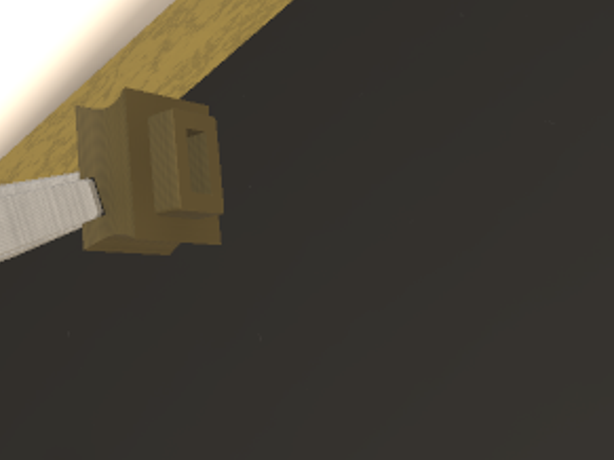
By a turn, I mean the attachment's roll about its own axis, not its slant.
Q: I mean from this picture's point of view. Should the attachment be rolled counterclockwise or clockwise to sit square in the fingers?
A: Counterclockwise
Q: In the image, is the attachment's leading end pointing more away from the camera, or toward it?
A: Toward
